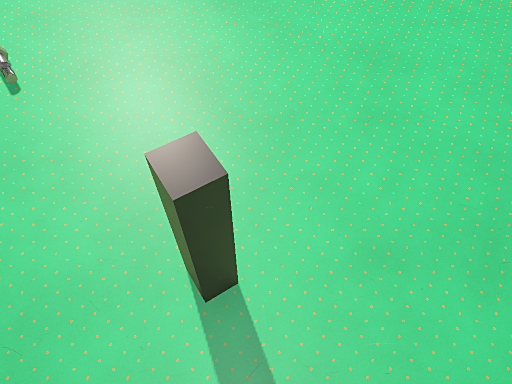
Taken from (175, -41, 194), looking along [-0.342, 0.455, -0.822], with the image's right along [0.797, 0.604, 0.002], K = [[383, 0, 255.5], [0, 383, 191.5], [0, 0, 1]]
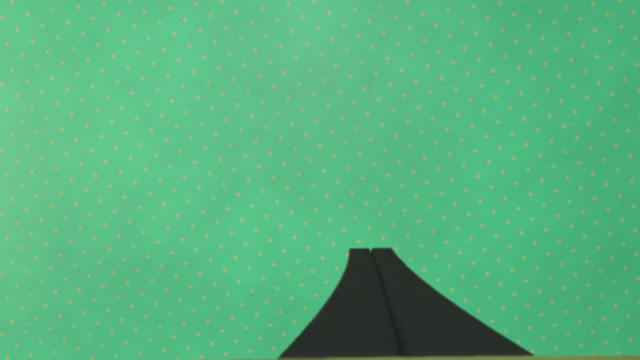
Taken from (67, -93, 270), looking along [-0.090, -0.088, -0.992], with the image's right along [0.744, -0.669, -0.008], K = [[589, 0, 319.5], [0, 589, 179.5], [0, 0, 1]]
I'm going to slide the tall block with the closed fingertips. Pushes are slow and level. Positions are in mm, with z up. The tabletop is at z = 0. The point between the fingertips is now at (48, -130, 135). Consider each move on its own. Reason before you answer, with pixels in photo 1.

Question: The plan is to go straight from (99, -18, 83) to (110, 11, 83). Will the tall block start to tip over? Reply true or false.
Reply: Center of mass: (201, 232)
Path: (114, 221) to (199, 180)
The push is 83 mm up, and the edge of the base is 10 mm past the center of mass.
Tipping takes table friction over about 0.1, and most tables have more.
Answer: true

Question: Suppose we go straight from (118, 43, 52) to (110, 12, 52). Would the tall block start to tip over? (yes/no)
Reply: Center of mass: (201, 232)
Path: (266, 183) to (207, 223)
The push is 52 mm up, and the edge of the base is 10 mm past the center of mass.
Tipping takes table friction over about 0.2, and most tables have more.
Answer: yes
